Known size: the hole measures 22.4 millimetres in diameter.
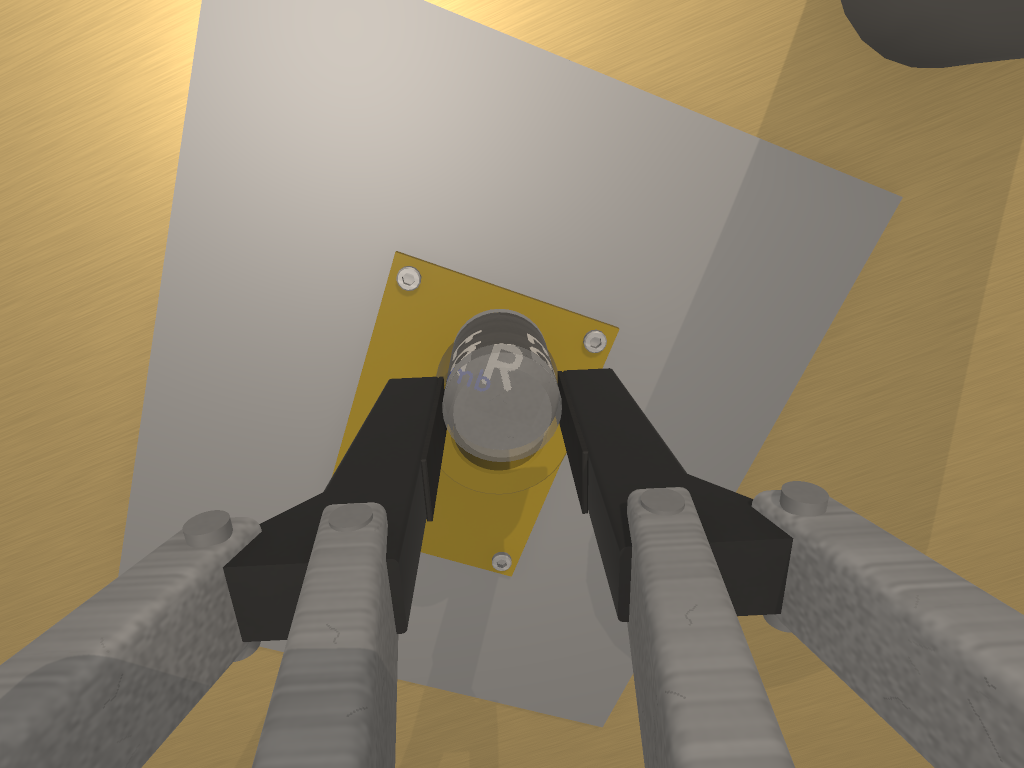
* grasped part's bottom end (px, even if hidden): (499, 352)
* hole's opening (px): (499, 431)
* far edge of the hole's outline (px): (500, 471)
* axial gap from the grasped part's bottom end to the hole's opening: 2 mm
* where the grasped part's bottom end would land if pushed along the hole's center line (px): (499, 349)
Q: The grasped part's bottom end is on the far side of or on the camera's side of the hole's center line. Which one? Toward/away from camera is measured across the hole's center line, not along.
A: camera's side
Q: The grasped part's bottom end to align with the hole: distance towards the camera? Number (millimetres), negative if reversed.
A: -21
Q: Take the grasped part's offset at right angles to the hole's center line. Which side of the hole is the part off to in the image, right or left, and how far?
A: Right, 1 mm
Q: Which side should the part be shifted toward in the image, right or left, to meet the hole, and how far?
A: Left, 1 mm
